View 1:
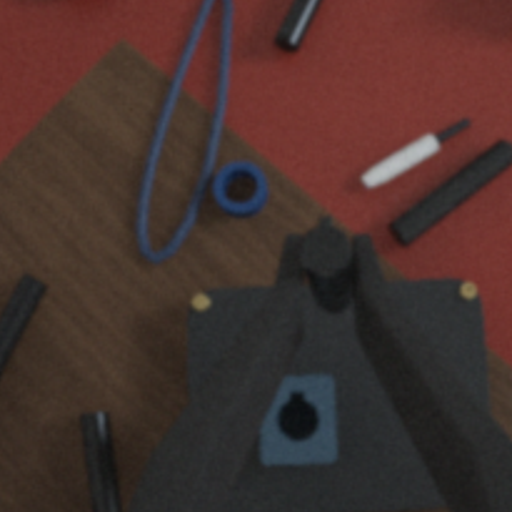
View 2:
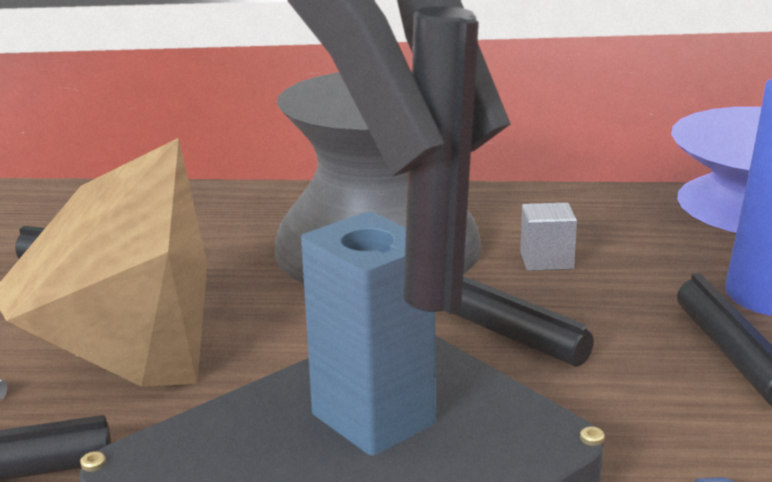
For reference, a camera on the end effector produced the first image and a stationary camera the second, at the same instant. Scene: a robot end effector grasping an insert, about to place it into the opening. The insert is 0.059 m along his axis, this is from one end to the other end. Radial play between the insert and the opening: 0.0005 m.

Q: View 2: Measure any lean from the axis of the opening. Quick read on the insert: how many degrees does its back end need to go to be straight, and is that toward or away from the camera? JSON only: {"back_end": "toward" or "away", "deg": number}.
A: {"back_end": "toward", "deg": 2.0}
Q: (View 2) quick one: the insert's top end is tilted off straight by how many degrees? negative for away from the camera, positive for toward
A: -2.0°
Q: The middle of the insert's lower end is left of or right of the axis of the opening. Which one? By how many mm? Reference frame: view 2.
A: 14 mm right
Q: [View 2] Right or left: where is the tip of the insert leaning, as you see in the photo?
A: left
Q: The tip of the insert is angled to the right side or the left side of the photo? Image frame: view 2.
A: It is angled to the left side.
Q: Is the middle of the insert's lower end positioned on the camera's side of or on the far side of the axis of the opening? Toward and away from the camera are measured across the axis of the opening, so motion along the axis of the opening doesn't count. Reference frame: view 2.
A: Camera's side
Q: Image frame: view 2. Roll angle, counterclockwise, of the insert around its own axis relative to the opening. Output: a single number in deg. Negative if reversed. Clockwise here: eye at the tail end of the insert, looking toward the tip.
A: -2.4
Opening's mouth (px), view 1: (297, 420)
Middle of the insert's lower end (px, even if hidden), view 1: (333, 294)
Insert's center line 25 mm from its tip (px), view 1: (330, 278)
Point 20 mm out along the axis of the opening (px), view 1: (296, 420)
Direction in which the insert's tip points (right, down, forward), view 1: [0.06, 0.26, 0.96]
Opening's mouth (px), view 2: (367, 239)
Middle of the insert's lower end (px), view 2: (431, 300)
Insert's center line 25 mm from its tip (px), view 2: (436, 186)
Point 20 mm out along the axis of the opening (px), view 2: (365, 160)
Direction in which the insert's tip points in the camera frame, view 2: [-0.03, 0.92, 0.40]
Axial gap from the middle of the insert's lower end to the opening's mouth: 3 mm
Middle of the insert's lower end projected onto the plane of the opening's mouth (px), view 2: (431, 311)
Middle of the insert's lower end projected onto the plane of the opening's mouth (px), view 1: (333, 295)
